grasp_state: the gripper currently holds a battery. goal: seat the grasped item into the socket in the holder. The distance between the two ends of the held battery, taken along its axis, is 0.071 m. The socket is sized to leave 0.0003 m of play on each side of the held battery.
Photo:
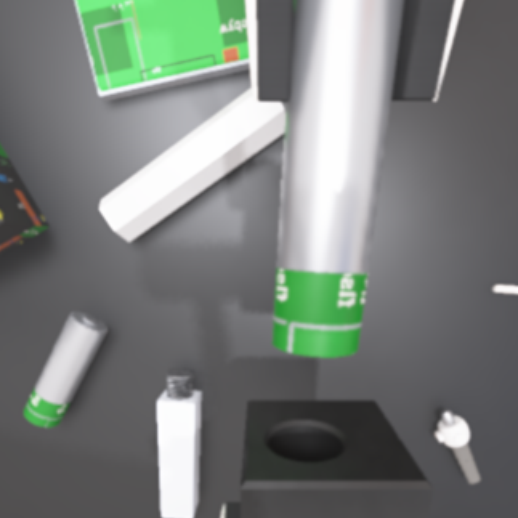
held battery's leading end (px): (314, 346)
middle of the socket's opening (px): (305, 439)
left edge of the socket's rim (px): (268, 436)
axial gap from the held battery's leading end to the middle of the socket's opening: 30.0 mm
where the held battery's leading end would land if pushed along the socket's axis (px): (308, 451)

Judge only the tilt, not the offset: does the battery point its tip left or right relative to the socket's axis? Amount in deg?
2° left

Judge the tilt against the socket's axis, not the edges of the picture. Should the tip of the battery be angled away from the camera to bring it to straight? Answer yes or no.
yes

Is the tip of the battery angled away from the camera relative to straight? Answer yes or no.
no

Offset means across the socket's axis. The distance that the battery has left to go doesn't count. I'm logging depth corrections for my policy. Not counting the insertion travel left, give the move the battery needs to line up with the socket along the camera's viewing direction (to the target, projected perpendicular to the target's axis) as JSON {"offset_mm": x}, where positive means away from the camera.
{"offset_mm": 6.7}
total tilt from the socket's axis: 4°
